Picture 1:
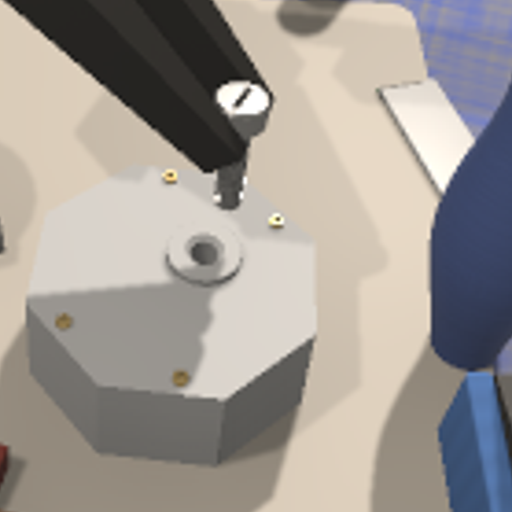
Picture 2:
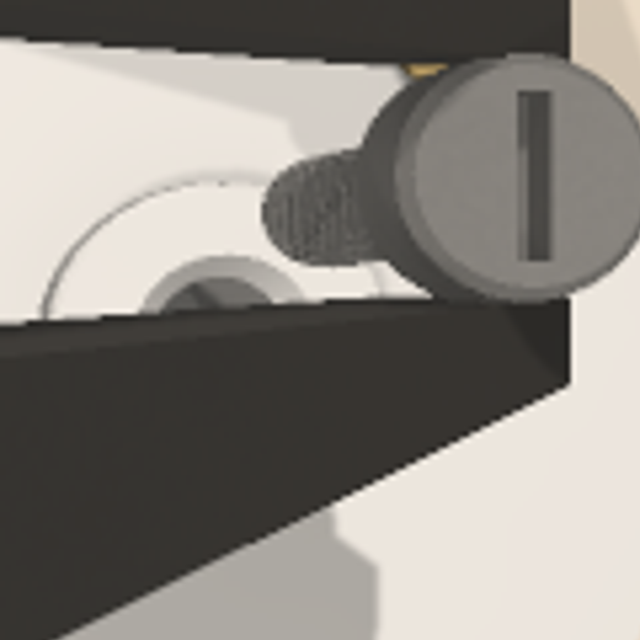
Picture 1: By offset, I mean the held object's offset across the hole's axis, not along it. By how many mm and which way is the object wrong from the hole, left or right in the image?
5.1 mm right

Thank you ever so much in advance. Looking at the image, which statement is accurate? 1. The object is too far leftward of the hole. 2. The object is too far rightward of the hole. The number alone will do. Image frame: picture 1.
2

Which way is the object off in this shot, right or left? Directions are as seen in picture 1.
It's off to the right.

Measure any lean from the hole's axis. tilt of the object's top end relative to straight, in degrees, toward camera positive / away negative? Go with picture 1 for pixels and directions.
-3°

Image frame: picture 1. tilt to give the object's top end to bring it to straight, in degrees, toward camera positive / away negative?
+3°

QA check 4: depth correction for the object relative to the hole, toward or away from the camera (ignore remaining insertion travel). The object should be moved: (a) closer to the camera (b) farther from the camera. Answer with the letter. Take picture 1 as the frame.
a

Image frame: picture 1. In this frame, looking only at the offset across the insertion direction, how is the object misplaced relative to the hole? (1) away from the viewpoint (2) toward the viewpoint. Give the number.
1

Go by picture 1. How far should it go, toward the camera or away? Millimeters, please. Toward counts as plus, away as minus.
+7.8 mm
